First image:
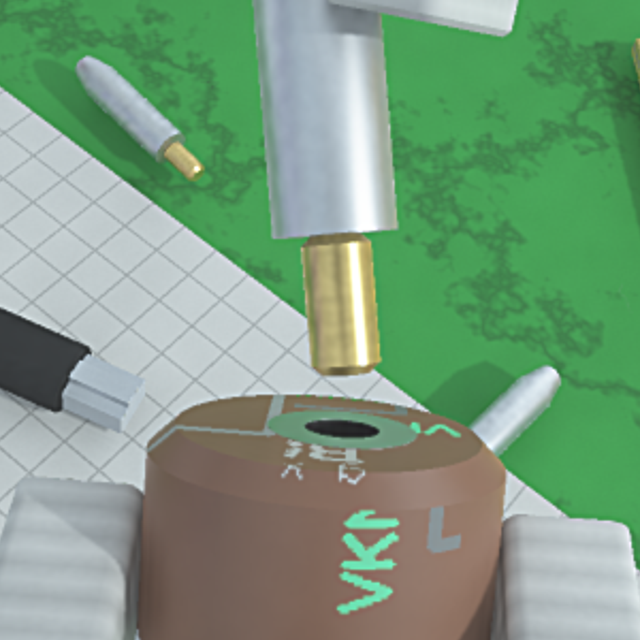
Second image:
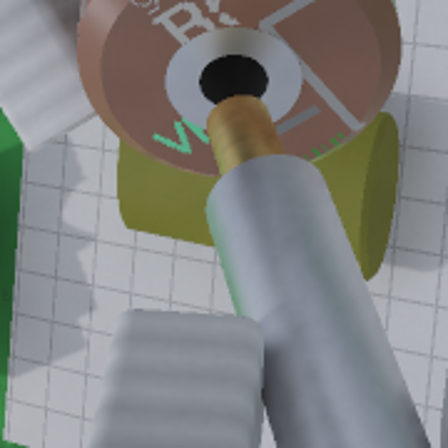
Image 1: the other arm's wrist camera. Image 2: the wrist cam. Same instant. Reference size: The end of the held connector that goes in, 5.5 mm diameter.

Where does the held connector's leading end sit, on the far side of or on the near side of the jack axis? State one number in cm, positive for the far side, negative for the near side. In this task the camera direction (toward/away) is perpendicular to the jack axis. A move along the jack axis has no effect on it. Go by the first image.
0.0
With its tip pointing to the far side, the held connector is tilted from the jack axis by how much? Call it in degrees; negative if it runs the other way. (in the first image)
-6
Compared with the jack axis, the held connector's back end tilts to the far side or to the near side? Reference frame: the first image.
far side
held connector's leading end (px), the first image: (346, 373)
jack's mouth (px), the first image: (342, 429)
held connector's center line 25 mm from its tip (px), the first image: (320, 53)
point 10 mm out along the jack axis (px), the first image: (351, 304)
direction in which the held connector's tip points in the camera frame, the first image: [0.08, 0.99, 0.06]
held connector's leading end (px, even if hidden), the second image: (235, 114)
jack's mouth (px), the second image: (233, 81)
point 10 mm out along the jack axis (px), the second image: (237, 158)
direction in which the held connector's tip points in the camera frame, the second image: [-0.24, -0.64, 0.73]
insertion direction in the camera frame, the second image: [-0.06, -0.66, 0.75]
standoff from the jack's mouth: 0.4 cm
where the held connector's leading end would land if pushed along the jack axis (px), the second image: (234, 81)
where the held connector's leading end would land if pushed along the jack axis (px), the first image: (342, 429)
